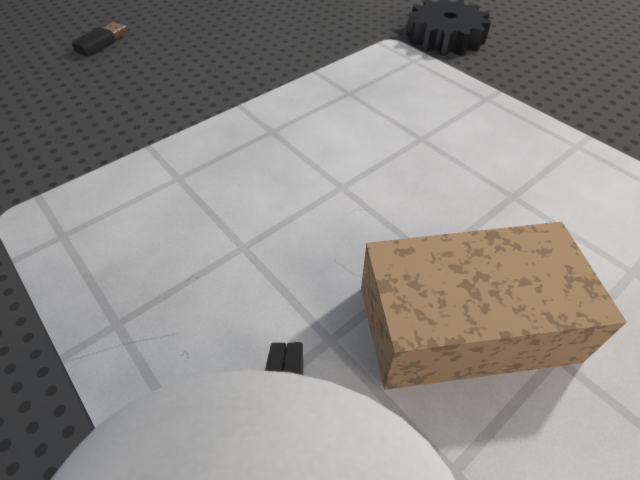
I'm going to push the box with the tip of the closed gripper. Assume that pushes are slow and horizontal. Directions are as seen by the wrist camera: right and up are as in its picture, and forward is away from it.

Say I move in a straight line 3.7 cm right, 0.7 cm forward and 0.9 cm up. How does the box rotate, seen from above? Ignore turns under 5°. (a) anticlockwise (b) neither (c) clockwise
b

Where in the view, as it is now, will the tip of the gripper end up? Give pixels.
[402, 323]

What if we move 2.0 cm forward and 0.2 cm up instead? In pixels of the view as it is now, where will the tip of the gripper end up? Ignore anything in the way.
[291, 337]

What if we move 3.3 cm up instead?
[287, 252]

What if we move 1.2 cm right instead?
[326, 357]

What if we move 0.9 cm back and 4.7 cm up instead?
[285, 206]
